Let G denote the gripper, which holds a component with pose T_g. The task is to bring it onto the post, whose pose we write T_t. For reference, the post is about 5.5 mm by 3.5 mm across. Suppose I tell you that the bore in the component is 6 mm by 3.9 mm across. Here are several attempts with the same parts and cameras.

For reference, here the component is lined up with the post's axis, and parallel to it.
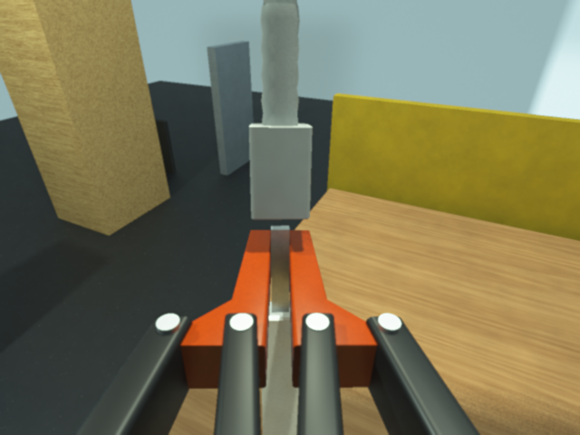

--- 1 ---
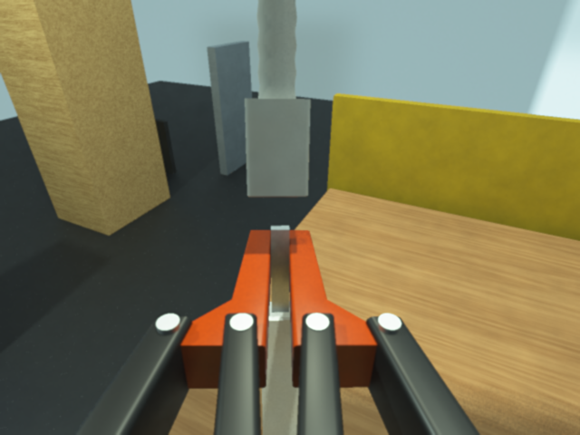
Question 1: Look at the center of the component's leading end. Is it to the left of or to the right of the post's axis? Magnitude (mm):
0.8 mm left
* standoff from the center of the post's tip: 11.7 mm

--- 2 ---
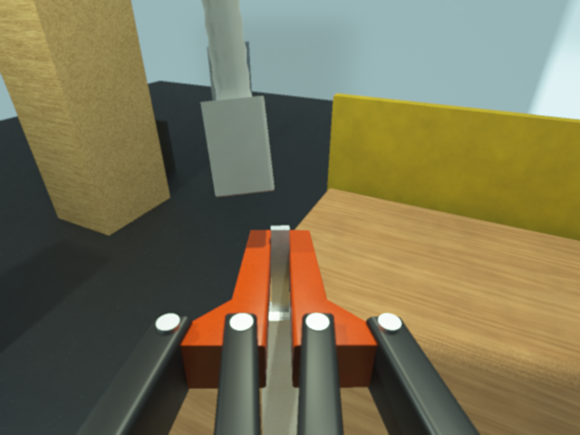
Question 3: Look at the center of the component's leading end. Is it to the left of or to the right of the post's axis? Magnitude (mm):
9.7 mm left
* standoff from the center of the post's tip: 11.3 mm

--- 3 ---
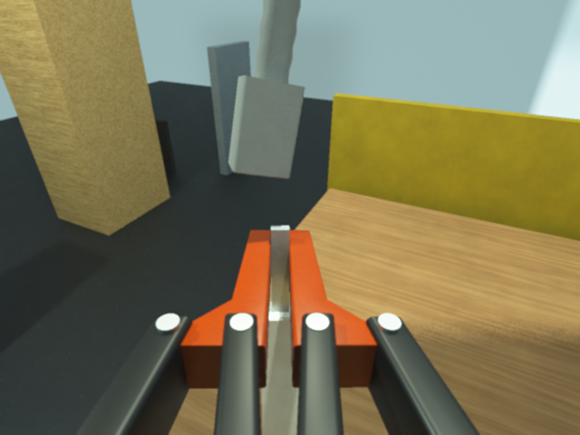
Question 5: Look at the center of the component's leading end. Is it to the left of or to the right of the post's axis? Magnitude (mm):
6.4 mm left
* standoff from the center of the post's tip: 16.4 mm

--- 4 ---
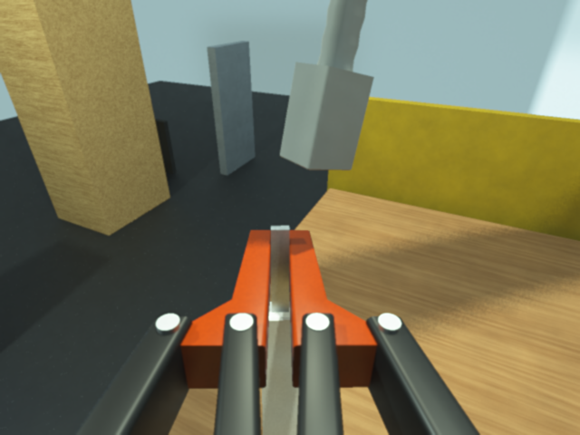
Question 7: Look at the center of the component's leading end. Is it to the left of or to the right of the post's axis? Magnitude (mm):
9.9 mm right
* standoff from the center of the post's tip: 19.3 mm

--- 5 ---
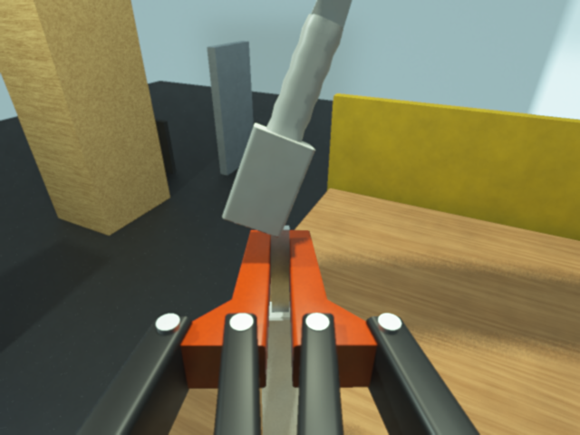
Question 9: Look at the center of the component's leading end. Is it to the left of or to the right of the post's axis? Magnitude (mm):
8.0 mm left
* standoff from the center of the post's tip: 4.1 mm

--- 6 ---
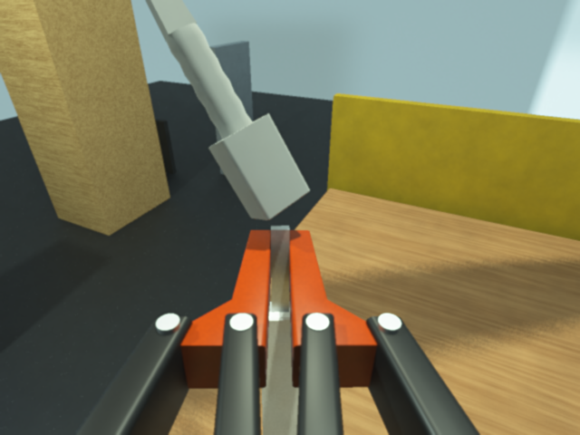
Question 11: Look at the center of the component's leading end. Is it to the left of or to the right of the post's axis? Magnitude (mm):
0.0 mm
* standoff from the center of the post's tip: 6.0 mm

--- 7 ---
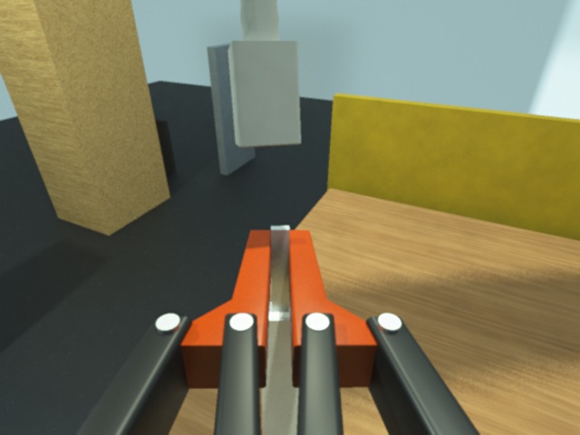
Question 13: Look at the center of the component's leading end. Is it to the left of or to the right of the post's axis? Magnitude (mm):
3.6 mm left
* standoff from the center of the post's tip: 24.5 mm
